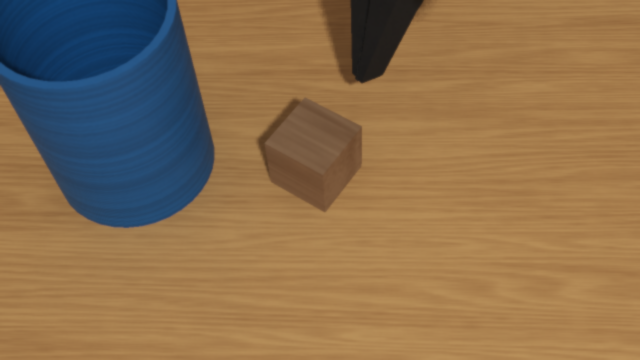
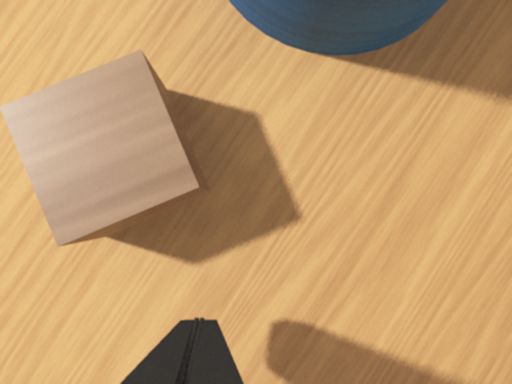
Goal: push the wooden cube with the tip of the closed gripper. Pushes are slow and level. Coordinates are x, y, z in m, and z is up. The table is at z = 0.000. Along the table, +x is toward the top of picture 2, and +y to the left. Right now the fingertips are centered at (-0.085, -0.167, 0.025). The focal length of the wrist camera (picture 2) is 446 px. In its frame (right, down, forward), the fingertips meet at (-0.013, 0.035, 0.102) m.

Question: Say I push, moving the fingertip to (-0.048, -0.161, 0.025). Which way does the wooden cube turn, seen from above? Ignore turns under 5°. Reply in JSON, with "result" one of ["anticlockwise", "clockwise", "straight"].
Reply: {"result": "anticlockwise"}
